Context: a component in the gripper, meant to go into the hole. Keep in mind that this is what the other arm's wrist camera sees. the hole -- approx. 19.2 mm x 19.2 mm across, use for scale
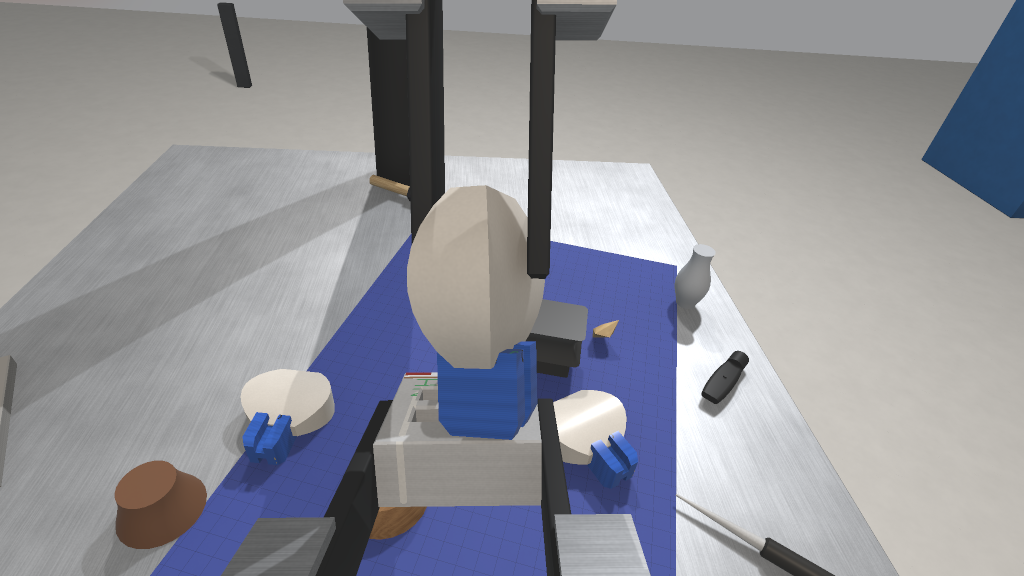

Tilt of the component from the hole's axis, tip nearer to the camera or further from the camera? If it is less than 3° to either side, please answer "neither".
Nearer
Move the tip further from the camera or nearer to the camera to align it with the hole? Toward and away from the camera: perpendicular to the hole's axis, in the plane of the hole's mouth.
Further
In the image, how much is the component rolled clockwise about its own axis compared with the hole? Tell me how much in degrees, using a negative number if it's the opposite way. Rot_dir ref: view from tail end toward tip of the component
16
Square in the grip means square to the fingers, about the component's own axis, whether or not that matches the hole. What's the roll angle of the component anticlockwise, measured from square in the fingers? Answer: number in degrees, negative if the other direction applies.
-14
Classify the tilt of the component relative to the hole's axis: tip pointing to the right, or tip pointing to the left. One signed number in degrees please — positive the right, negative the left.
-1
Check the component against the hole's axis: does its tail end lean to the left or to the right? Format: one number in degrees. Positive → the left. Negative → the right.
-1
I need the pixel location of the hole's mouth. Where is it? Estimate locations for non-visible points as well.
(451, 402)
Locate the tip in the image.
(490, 428)
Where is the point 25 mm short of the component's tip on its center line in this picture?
(488, 320)
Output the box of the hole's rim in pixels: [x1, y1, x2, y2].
[412, 386, 487, 420]
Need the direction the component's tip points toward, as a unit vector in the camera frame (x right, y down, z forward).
[0.02, 1.00, 0.03]
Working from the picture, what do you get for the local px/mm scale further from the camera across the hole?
1.7
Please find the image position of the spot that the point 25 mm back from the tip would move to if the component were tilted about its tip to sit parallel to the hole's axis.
(488, 326)
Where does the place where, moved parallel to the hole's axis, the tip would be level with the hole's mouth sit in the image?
(491, 450)
